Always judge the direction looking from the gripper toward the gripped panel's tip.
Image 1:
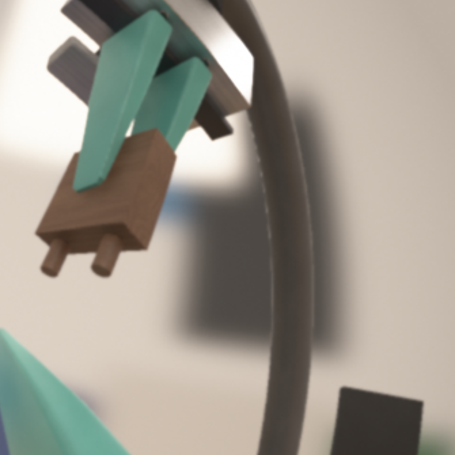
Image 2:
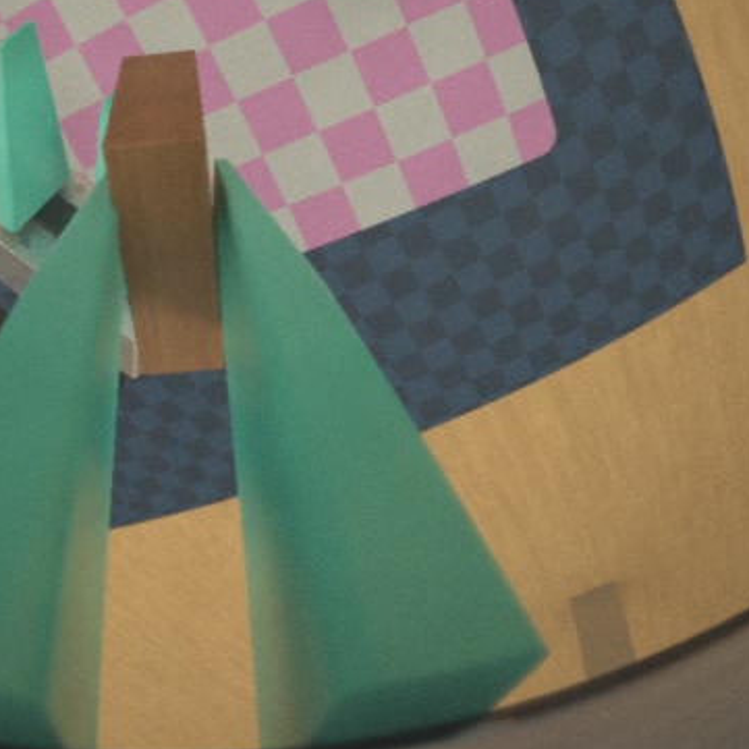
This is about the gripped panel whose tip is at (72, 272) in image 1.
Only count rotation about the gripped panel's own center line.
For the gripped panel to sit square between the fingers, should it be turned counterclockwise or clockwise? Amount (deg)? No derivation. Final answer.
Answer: Clockwise, 7°

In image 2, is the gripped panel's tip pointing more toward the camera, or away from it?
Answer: Away

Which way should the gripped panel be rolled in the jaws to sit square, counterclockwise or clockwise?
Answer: Clockwise
